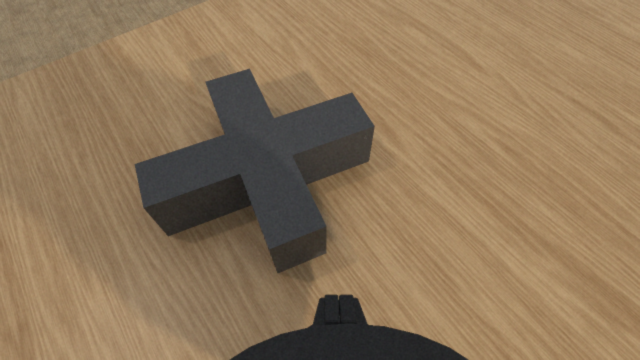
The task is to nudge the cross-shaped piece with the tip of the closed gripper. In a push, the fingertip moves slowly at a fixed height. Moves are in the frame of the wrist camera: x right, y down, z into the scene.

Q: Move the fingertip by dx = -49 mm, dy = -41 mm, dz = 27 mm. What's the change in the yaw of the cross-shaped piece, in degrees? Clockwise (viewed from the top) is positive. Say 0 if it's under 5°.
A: 24

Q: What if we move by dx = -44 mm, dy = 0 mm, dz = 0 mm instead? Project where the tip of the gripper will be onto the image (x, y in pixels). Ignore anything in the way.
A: (222, 319)

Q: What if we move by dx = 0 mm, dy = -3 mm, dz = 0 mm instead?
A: (338, 311)
